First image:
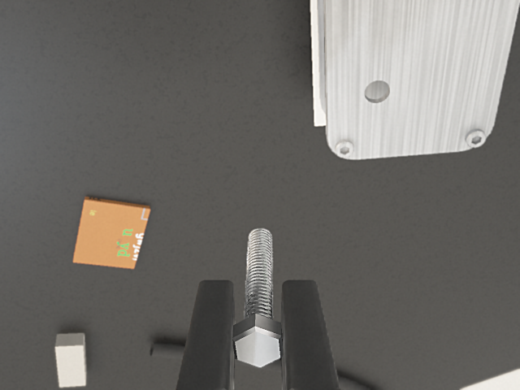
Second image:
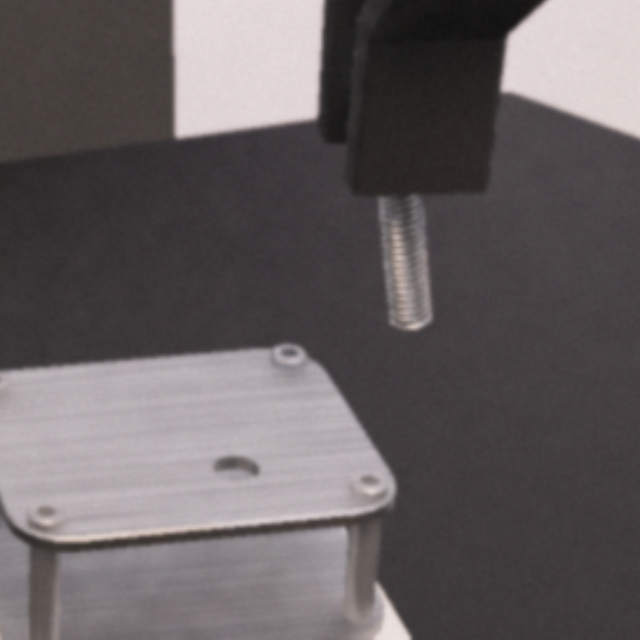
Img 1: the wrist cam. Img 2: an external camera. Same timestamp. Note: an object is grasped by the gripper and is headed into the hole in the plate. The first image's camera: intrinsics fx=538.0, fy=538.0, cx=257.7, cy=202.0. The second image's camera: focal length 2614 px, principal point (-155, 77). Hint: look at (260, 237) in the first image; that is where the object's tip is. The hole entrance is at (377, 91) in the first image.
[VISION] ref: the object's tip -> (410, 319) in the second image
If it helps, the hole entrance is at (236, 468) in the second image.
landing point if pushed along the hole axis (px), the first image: (259, 136)
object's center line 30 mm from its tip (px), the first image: (258, 321)
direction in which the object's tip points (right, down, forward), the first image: [0.02, -0.51, 0.86]
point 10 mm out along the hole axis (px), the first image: (383, 108)
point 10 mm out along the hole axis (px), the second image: (239, 415)
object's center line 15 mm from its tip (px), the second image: (402, 227)
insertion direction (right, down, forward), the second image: [0.01, 0.91, 0.41]
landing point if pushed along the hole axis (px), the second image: (385, 590)
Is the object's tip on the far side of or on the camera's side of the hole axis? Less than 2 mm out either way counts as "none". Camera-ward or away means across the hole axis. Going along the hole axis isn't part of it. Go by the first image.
far side
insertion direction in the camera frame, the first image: [0.00, -0.64, 0.77]
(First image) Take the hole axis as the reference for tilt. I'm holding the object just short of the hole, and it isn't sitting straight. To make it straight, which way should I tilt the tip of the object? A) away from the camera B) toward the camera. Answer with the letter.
B
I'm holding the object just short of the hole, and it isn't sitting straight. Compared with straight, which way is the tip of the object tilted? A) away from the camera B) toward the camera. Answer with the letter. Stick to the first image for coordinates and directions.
A
